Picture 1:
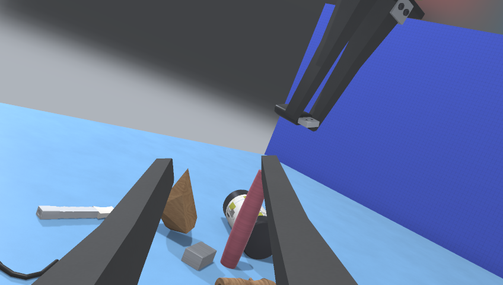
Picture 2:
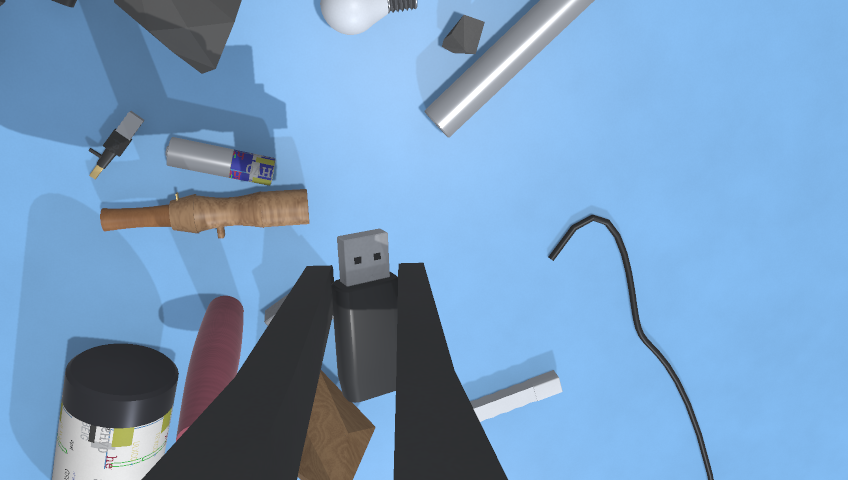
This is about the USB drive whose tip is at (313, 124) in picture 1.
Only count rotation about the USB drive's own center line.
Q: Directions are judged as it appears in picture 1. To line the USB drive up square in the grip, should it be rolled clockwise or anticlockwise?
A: Clockwise

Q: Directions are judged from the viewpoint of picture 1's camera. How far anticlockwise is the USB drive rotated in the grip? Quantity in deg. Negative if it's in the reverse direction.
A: 28

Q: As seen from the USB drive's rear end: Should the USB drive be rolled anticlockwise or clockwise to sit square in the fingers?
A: Anticlockwise
